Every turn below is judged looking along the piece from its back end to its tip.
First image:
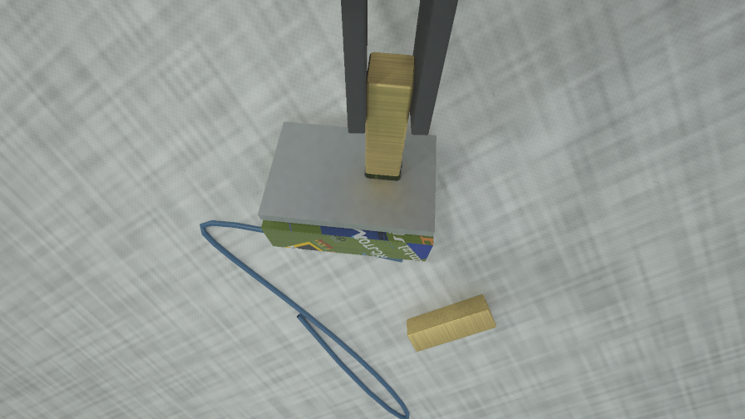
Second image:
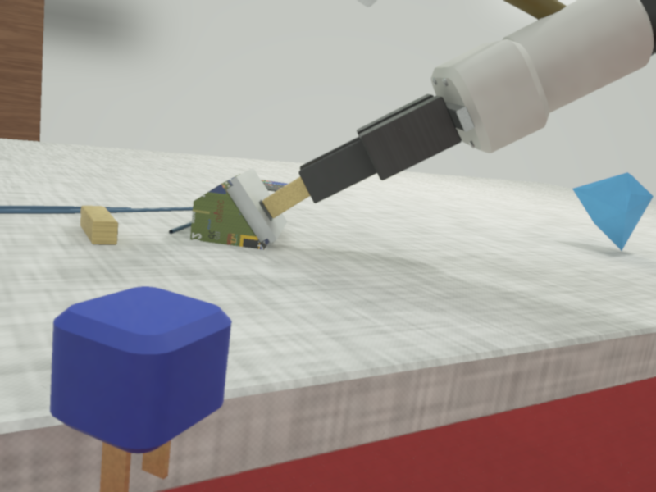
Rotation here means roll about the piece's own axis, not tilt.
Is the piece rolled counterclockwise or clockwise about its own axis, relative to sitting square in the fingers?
Clockwise
